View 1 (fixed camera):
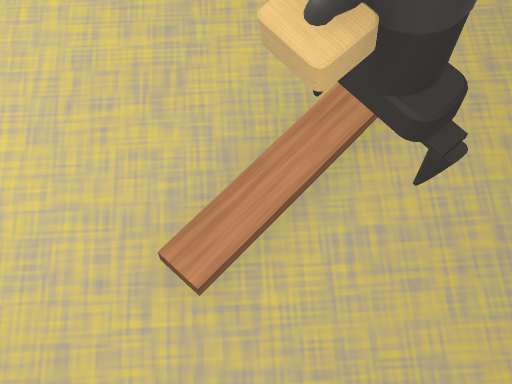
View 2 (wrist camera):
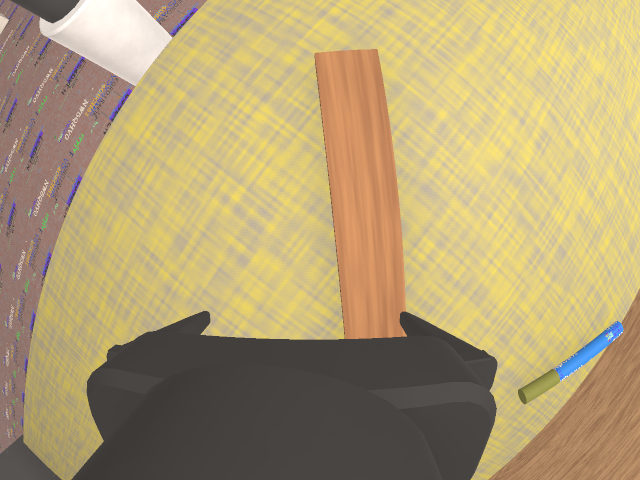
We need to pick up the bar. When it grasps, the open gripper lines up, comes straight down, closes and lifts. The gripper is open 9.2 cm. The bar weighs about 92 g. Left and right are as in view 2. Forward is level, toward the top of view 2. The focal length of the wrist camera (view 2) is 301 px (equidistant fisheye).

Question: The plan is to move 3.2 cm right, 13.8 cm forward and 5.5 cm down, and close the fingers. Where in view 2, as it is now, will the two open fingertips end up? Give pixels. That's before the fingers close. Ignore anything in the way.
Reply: (287, 77) and (425, 81)

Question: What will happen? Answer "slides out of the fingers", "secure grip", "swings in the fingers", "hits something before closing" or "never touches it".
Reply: secure grip

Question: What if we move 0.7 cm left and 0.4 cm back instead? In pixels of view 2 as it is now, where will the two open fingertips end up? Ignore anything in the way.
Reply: (198, 323) and (385, 325)

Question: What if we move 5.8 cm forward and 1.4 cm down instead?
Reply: (213, 197) and (397, 194)
